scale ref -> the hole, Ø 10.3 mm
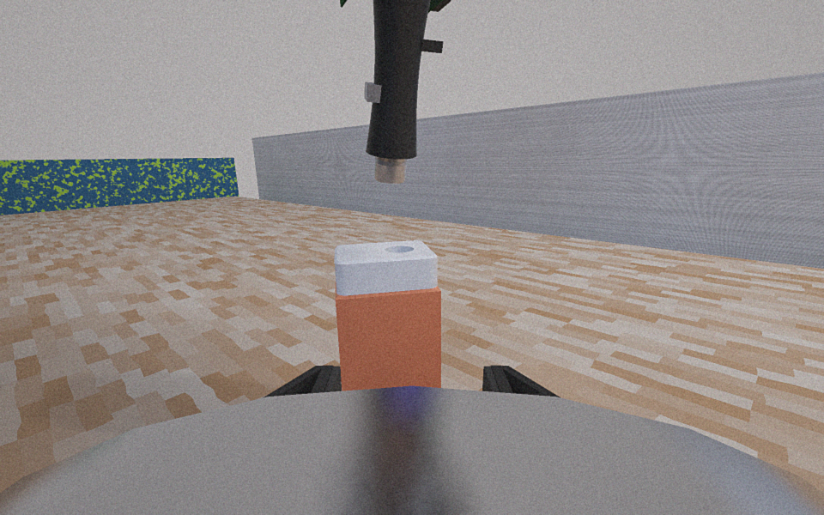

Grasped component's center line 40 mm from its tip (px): (398, 38)
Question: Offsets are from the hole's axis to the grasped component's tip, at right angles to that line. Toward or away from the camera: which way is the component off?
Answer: Toward the camera
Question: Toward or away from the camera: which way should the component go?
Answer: Away from the camera
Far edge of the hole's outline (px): (399, 246)
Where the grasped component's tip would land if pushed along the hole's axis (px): (392, 252)
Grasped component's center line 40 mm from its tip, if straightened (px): (385, 43)
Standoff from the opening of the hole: 24.4 mm
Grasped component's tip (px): (389, 179)
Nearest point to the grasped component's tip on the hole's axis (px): (397, 178)
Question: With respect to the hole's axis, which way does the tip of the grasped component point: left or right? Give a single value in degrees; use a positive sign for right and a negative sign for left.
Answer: -6
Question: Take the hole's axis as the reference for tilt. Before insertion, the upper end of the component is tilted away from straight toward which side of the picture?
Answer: Right
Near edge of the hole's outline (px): (399, 252)
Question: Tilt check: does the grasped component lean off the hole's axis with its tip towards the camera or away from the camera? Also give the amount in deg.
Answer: Away, 14 degrees
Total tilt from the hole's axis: 15 degrees
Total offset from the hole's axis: 4.5 mm
